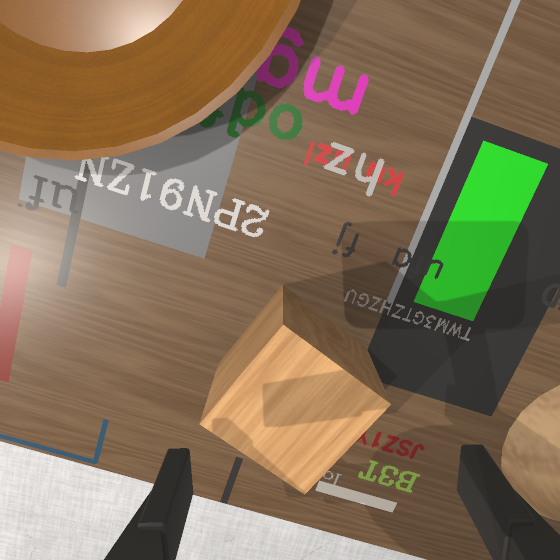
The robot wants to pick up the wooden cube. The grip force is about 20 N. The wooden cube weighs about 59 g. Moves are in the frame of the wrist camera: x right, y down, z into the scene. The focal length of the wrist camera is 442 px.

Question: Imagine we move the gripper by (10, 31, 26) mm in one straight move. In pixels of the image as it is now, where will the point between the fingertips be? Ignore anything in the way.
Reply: (345, 528)

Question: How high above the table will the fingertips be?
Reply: 56 mm

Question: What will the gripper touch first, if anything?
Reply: Nothing
